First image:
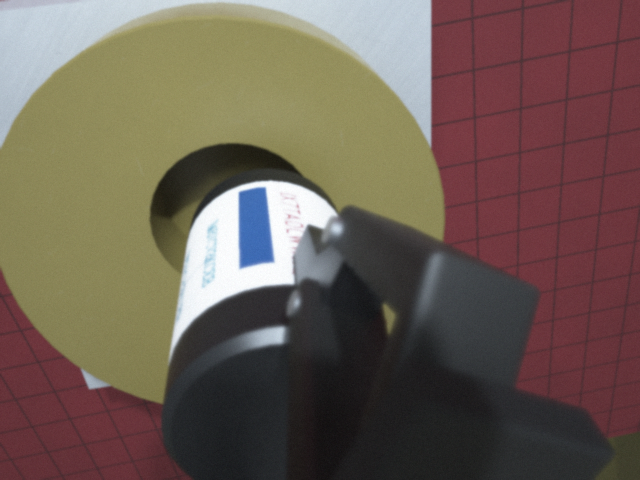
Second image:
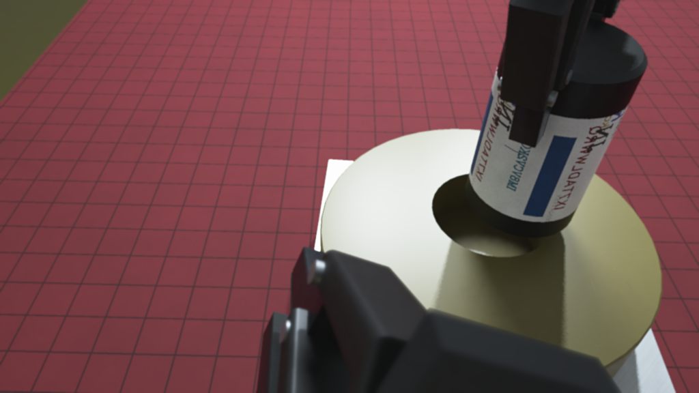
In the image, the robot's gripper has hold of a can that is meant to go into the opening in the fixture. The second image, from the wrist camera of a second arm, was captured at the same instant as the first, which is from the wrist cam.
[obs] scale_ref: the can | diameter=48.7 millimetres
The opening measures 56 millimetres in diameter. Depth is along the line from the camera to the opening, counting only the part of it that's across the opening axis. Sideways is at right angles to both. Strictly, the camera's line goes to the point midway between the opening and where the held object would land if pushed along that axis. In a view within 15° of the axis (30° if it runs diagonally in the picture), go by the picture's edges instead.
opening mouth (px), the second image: (490, 211)
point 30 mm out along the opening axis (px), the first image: (233, 270)
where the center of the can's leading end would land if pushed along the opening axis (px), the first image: (266, 222)
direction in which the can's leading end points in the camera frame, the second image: [-0.03, 0.71, 0.70]
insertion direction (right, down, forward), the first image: [-0.11, -0.48, 0.87]
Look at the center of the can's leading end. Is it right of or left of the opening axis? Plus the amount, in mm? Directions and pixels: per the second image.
10.0 mm right
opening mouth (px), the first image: (235, 222)
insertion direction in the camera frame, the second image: [-0.02, 0.72, 0.70]
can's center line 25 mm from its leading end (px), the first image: (271, 279)
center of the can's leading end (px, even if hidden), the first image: (266, 236)
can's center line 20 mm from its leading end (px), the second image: (529, 168)
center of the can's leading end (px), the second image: (517, 200)
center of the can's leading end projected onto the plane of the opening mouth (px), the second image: (512, 215)
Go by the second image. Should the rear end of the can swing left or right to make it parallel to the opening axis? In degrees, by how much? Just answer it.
1 degree left
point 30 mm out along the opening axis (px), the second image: (504, 163)
